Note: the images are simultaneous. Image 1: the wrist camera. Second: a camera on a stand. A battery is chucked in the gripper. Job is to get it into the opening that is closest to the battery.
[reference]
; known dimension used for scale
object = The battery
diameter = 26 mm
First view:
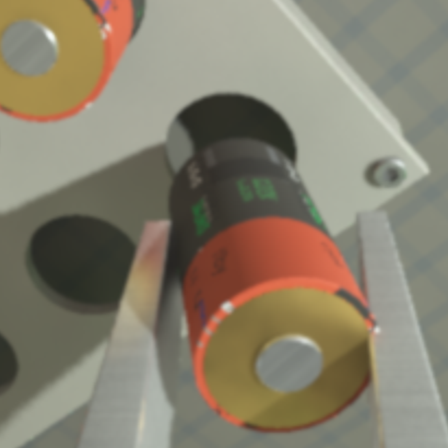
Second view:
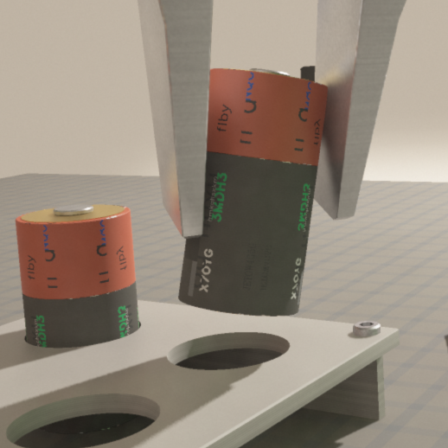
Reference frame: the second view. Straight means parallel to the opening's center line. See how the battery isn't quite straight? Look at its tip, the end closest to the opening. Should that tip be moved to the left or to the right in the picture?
Right

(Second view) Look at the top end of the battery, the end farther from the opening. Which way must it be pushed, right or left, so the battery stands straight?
Left

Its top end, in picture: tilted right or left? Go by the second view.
right

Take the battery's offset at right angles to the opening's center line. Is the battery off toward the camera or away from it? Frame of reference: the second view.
toward

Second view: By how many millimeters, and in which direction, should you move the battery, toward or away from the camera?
3.9 mm away from the camera

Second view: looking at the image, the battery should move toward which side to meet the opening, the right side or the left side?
the left side

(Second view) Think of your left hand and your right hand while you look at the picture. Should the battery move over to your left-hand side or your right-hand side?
It should move over to the left-hand side.

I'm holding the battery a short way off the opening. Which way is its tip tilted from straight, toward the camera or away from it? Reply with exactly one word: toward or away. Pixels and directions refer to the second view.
toward

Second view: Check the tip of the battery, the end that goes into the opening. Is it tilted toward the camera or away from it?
Toward the camera

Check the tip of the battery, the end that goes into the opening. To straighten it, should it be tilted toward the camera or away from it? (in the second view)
Away from it
